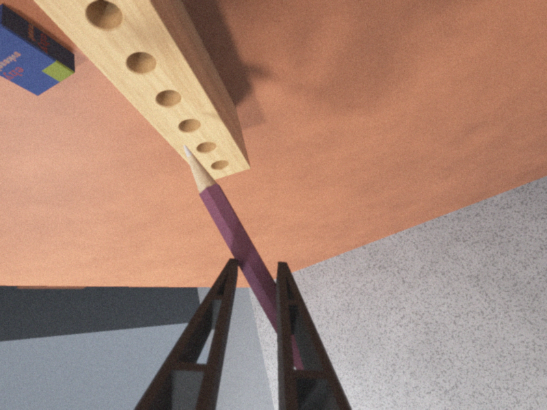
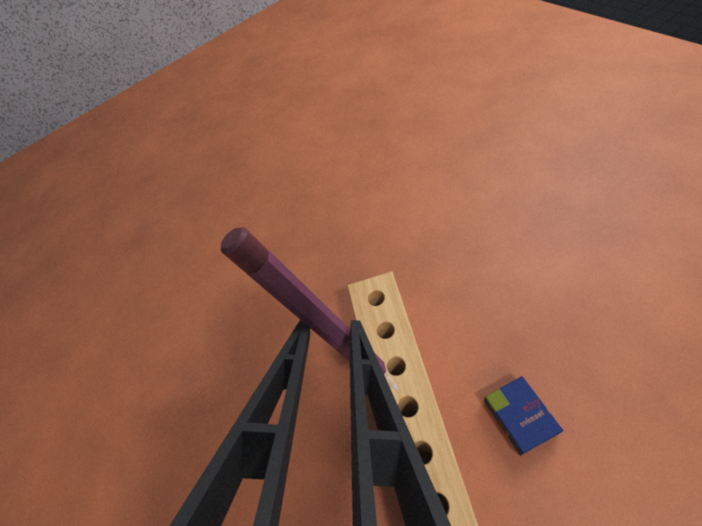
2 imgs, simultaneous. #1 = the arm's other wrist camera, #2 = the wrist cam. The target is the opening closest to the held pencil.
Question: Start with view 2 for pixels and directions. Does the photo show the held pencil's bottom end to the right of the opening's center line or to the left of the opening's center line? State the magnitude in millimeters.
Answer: Left, 2.4 mm
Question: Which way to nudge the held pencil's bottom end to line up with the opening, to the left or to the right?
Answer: Right
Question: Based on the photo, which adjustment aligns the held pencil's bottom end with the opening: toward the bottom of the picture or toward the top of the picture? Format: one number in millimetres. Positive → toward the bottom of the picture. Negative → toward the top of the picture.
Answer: 3.5
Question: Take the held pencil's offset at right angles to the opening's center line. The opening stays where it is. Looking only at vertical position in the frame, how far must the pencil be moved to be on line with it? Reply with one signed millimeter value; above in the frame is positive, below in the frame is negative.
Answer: -3.5 mm
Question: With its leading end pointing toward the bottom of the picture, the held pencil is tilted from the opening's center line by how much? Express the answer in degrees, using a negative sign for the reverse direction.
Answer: 9
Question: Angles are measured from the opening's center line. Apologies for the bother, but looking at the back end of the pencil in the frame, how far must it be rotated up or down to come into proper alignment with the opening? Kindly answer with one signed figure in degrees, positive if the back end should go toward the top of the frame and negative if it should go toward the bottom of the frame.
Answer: -9°
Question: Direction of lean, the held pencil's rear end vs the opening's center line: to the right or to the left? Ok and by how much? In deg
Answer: Left, 17°
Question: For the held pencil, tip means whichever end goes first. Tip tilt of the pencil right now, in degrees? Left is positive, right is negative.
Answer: -17°
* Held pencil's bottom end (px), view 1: (184, 145)
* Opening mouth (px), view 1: (169, 99)
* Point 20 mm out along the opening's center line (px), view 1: (176, 141)
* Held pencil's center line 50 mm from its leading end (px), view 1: (249, 259)
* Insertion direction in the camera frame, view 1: [-0.24, -0.90, 0.37]
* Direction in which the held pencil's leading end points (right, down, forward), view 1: [-0.50, -0.85, 0.18]
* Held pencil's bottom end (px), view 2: (397, 388)
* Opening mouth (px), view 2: (407, 406)
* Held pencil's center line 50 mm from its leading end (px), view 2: (339, 336)
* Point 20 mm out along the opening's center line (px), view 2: (403, 396)
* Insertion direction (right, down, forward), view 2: [0.23, 0.53, 0.82]
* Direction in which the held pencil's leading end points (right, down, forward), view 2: [0.50, 0.59, 0.64]
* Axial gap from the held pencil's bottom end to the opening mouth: 20.1 mm
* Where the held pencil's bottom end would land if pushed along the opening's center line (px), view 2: (402, 399)
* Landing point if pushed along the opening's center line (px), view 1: (177, 103)
